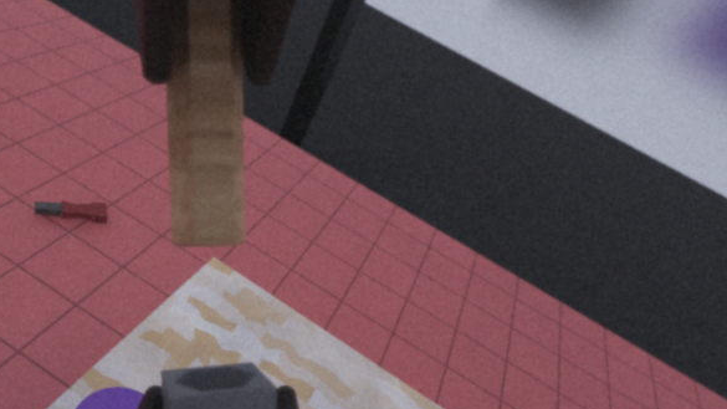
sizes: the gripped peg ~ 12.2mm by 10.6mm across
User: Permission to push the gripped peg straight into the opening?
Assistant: Yes. It's lined up and straight, so slide it straight in.
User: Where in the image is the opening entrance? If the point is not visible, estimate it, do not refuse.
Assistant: (215,378)
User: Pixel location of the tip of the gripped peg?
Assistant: (209,245)
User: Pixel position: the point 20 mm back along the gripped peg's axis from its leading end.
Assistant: (205,118)
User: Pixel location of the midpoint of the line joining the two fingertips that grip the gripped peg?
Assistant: (201,38)
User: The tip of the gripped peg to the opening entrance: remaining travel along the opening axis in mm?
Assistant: 22.5 mm
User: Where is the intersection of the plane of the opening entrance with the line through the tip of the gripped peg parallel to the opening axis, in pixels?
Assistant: (213,377)
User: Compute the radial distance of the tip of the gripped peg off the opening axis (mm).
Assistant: 0.5
